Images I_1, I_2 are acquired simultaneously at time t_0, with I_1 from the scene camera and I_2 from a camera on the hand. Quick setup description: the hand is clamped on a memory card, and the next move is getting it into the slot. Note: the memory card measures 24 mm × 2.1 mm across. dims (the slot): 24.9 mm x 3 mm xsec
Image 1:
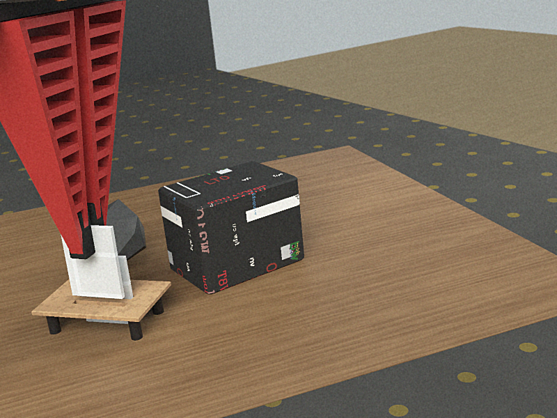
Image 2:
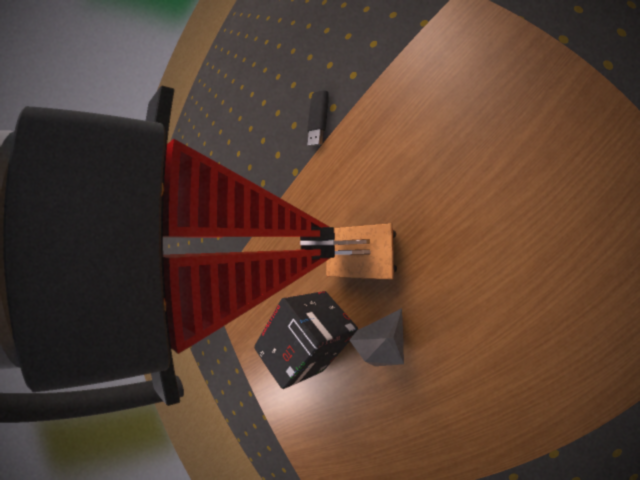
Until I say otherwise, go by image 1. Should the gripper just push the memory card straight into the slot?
Yes. It's lined up and straight, so slide it straight in.
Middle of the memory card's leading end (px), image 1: (98, 296)
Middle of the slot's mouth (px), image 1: (99, 303)
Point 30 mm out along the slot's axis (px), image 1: (86, 238)
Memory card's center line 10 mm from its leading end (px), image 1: (94, 274)
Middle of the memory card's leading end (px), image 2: (350, 242)
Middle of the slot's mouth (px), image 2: (353, 242)
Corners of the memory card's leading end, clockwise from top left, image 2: (335, 240), (366, 240), (366, 243), (335, 243)
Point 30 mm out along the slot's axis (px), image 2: (322, 241)
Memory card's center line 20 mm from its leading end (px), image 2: (330, 242)
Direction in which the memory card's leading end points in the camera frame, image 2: [0.66, -0.01, 0.75]
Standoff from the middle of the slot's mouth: 3.3 mm
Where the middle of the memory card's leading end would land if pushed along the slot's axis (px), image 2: (353, 242)
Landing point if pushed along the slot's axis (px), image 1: (99, 303)
